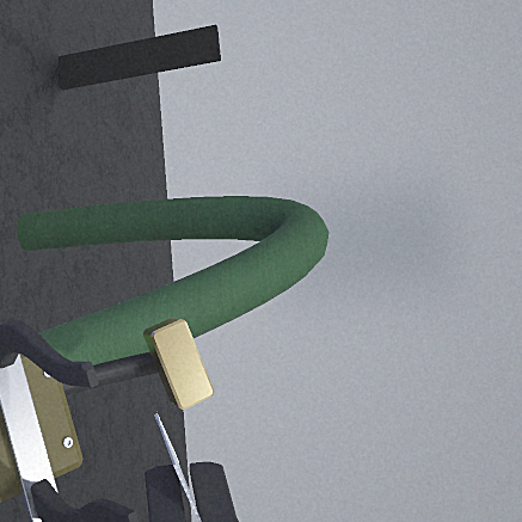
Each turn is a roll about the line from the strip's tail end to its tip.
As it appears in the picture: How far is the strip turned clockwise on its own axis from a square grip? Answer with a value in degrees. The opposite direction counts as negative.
-19
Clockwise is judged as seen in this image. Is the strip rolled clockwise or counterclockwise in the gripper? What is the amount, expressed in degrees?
Counterclockwise, 19°
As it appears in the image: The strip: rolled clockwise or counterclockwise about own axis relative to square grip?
Counterclockwise
